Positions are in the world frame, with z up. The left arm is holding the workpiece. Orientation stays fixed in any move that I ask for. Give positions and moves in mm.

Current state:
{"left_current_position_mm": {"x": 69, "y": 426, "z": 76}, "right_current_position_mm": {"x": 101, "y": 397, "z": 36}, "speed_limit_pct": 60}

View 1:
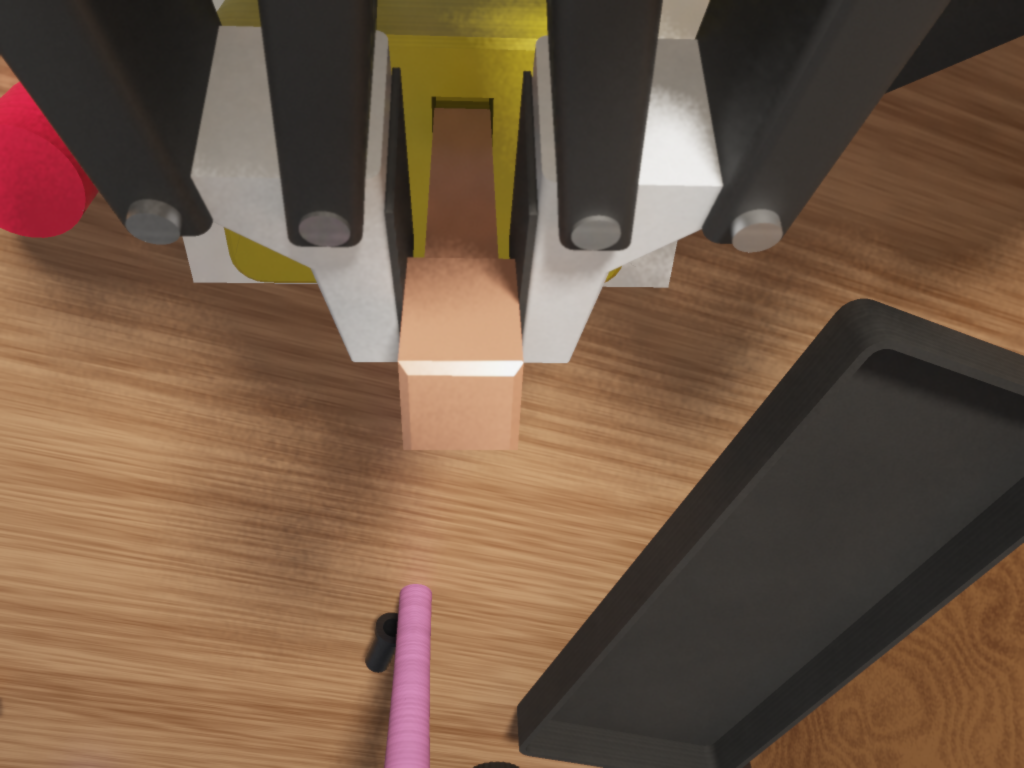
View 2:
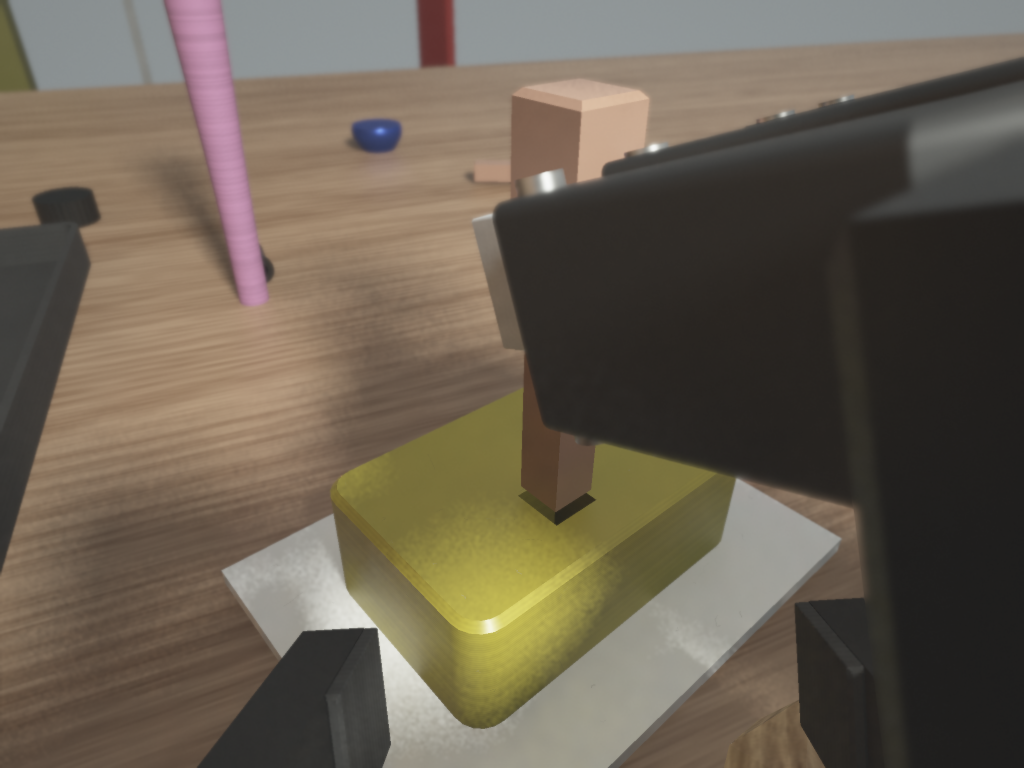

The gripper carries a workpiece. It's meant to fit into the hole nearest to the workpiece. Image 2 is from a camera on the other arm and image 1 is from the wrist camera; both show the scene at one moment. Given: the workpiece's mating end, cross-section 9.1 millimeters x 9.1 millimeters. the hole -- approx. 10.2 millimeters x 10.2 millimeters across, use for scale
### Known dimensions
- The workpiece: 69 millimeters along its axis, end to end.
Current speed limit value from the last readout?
60%
